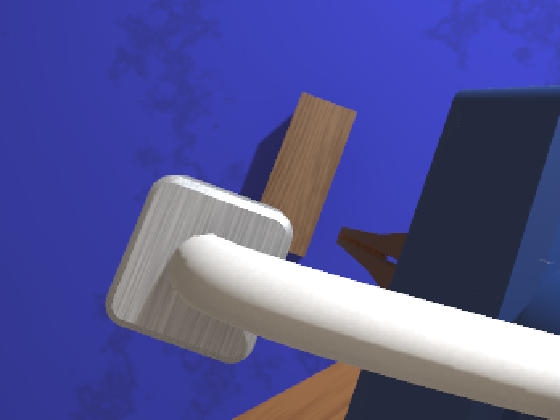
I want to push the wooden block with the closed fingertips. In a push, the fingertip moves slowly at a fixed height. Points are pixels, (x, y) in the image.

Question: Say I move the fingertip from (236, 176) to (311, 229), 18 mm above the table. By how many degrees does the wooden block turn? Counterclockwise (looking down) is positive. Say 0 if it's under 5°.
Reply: 49
